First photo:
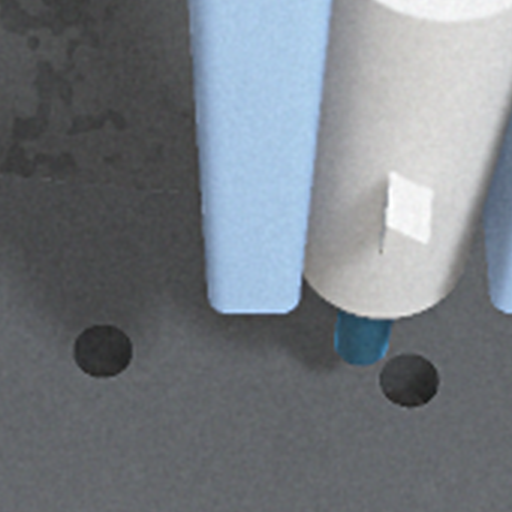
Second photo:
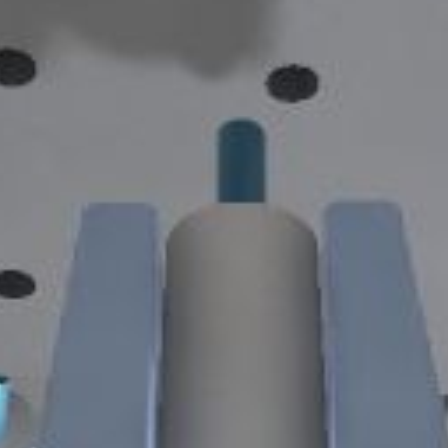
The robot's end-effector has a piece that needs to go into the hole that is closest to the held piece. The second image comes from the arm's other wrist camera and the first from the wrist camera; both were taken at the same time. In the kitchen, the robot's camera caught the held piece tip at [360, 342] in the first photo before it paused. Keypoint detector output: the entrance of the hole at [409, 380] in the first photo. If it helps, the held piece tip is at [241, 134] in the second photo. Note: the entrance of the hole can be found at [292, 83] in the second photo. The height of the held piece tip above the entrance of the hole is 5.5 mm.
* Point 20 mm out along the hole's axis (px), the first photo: [454, 215]
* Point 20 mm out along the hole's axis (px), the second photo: [300, 269]
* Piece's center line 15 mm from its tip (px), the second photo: [241, 277]
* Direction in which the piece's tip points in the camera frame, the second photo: [0.00, -0.79, 0.62]
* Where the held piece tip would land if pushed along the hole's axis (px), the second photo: [240, 86]
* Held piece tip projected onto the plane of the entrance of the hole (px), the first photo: [352, 383]
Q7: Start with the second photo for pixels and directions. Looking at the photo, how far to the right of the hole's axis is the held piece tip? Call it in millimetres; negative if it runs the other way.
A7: -4.6
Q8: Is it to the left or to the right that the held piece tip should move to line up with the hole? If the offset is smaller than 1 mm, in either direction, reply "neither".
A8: Right
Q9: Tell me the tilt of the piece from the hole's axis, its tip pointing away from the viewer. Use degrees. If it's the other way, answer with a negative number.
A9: 0
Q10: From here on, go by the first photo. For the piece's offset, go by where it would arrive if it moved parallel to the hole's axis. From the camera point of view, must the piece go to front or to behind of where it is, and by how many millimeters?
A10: To behind, 1.4 mm
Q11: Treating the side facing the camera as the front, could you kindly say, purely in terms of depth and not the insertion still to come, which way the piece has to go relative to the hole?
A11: Toward the back
